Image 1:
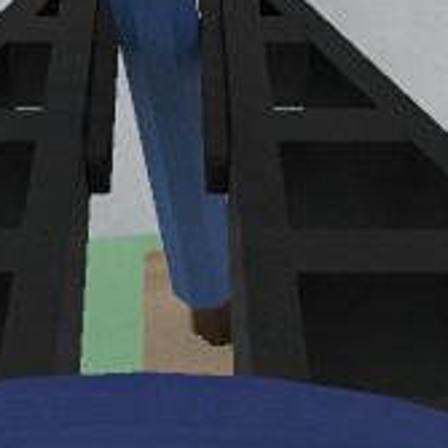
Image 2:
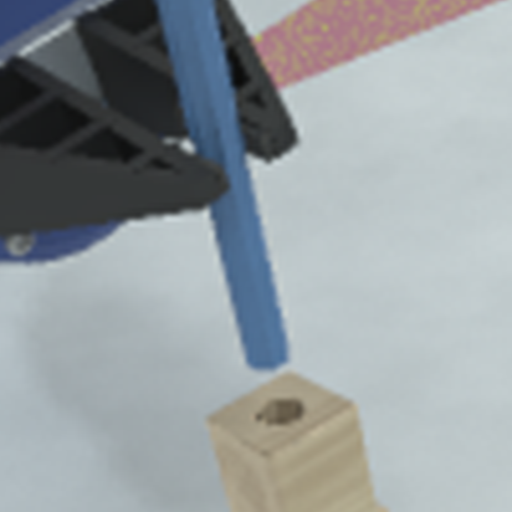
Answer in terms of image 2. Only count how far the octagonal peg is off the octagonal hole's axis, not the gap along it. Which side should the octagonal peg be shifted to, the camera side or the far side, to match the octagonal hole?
The camera side, 2.3 mm.
